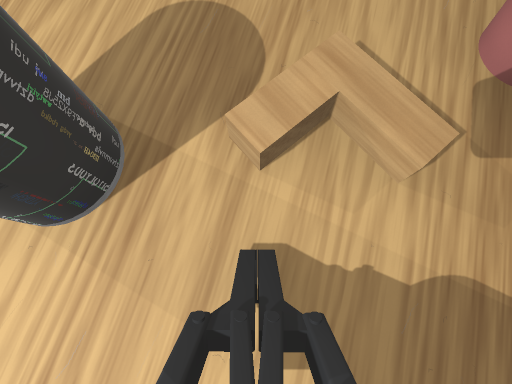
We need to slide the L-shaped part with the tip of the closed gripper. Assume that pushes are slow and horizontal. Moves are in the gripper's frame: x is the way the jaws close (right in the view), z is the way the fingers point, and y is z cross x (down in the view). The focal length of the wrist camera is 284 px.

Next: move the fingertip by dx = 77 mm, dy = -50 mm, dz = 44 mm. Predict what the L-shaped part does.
It slides, and turns counterclockwise by about 20° (seen from above).

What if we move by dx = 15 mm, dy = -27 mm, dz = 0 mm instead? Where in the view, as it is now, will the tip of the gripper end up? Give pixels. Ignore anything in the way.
[289, 211]

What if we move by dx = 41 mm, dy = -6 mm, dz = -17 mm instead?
[349, 272]

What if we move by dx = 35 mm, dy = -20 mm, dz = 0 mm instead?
[332, 224]

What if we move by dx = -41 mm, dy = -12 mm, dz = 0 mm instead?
[172, 237]
